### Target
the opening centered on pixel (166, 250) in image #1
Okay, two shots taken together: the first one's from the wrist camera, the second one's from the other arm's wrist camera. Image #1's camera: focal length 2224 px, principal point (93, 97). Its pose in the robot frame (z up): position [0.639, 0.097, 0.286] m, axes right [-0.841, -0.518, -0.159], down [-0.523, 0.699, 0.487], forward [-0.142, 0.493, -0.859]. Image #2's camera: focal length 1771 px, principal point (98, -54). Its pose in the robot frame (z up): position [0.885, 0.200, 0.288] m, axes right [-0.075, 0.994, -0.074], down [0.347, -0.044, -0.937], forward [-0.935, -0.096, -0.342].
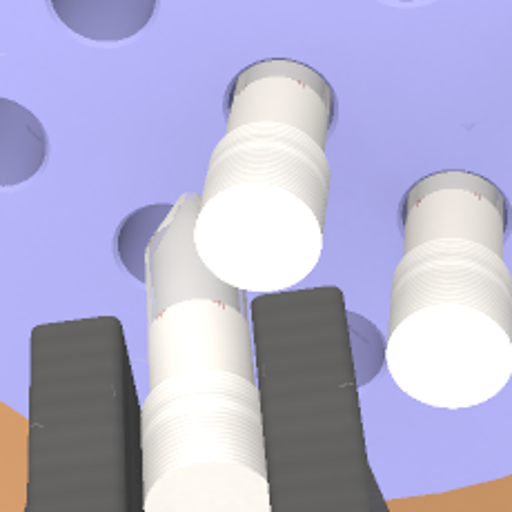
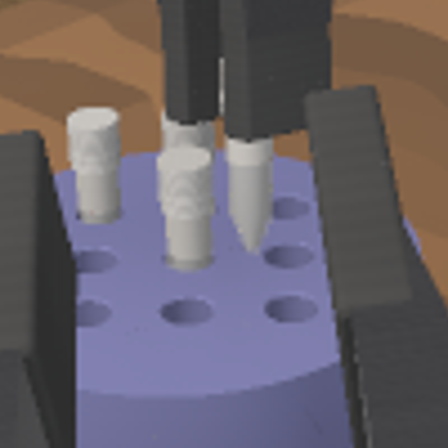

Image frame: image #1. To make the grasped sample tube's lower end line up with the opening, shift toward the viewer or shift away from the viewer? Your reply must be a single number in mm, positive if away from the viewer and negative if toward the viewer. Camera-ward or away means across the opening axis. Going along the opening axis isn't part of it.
6.7
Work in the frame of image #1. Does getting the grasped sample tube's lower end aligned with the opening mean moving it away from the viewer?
Yes
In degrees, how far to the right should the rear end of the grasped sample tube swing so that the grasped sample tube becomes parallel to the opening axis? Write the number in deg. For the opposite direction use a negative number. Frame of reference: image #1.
-11
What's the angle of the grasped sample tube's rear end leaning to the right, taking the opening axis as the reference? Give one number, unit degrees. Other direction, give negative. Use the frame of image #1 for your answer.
11
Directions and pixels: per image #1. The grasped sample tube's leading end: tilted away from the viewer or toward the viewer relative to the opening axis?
Toward
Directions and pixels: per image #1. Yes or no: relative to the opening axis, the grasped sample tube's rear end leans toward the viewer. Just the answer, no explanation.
No
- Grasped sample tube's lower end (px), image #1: (189, 201)
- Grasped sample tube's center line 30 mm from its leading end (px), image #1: (206, 448)
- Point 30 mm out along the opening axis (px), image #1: (116, 462)
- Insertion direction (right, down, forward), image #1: [0.16, -0.49, 0.86]
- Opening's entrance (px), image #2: (289, 254)
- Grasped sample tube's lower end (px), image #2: (252, 252)
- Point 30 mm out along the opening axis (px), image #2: (282, 106)
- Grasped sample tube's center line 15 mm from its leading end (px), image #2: (250, 172)
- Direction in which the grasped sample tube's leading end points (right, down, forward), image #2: [0.05, 0.99, 0.15]
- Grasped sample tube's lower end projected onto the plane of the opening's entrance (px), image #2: (253, 259)
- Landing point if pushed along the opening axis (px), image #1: (192, 191)
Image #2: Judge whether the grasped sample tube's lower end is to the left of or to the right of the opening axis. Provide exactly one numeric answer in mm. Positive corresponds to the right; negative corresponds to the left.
-6.6
